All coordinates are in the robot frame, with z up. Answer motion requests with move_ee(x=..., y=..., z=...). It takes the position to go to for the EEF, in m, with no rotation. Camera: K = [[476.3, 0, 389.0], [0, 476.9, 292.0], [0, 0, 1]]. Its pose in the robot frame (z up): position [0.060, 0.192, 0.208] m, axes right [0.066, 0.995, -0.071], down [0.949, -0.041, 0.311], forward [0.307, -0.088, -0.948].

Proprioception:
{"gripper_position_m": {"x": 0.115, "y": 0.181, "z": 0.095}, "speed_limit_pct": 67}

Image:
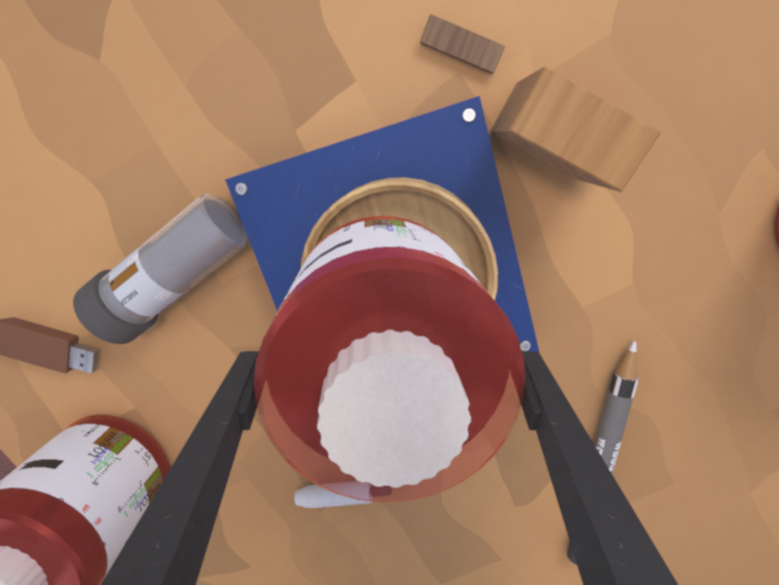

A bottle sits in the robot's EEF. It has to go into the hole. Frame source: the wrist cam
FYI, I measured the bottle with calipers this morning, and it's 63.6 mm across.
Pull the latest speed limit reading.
67%
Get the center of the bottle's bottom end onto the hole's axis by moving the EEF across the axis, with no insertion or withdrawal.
move_ee(x=0.111, y=0.186, z=0.095)
